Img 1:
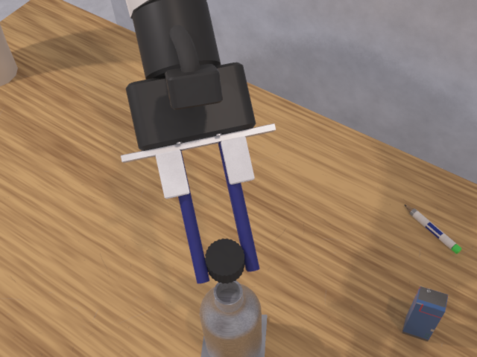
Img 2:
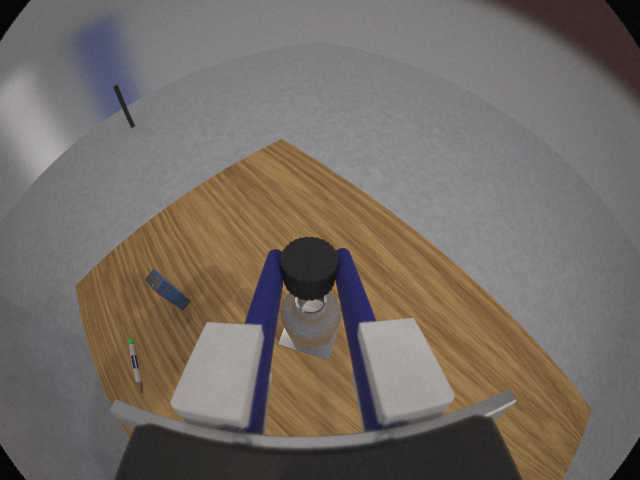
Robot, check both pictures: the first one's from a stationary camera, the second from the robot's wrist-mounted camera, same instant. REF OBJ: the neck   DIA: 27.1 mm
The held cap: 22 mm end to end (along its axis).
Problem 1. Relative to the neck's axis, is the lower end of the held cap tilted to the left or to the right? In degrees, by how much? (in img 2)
left, 0.9°

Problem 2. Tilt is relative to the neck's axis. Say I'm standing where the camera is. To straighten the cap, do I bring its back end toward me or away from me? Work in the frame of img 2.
Toward

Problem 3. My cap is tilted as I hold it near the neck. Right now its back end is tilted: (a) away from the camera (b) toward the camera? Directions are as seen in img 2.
a

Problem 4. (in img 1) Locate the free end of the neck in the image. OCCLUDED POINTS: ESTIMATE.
(228, 291)

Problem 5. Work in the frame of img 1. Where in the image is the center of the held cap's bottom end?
(225, 265)

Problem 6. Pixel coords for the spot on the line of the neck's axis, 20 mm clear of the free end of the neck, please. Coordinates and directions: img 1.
(226, 281)

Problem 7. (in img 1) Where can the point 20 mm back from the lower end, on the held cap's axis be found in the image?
(224, 257)

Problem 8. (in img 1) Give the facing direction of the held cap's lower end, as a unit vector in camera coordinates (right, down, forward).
[0.01, 0.46, 0.89]

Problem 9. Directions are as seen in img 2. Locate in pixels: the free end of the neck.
(310, 299)

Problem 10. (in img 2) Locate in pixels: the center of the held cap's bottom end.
(309, 278)

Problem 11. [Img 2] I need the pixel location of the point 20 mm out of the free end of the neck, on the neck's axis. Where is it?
(310, 290)

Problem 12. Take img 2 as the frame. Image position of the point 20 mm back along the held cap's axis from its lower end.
(309, 259)

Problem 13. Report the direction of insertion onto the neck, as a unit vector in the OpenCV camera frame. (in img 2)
[-0.02, 0.53, 0.85]

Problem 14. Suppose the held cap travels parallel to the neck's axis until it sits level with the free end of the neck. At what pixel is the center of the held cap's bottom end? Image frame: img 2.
(309, 300)

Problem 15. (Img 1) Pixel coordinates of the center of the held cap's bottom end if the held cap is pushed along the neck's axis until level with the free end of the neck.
(228, 289)
